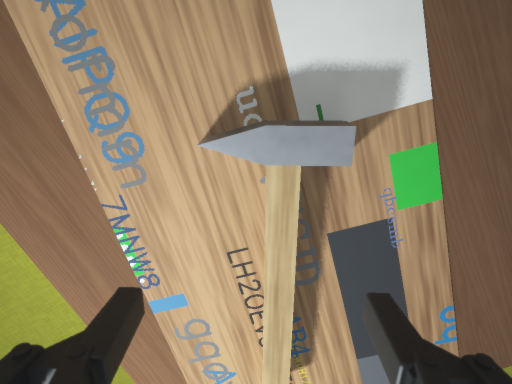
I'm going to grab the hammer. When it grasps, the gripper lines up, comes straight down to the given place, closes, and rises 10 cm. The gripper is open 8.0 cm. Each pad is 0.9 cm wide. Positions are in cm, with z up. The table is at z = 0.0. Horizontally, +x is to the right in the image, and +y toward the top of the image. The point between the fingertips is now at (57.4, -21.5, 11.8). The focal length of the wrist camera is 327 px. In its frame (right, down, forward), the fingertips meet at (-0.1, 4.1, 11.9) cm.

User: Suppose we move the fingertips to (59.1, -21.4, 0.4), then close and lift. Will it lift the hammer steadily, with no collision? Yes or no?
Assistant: Yes

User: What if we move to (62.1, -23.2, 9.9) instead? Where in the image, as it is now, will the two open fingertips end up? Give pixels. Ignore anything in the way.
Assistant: (269, 305) and (454, 309)

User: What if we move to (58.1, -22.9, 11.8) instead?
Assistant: (166, 330) and (378, 334)
